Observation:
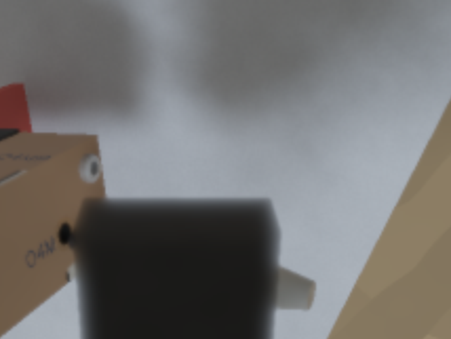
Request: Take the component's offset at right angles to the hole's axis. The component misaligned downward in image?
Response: Yes

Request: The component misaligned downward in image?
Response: Yes

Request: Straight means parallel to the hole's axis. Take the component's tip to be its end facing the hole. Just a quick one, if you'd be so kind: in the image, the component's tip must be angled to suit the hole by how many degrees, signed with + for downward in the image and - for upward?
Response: +6°

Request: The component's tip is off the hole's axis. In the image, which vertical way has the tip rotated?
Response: Up

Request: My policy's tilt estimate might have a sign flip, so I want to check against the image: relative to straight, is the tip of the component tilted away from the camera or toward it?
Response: The tip is tilted toward the camera.

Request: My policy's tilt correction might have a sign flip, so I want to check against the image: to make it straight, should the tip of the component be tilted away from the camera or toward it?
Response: The tip should be tilted away from the camera.
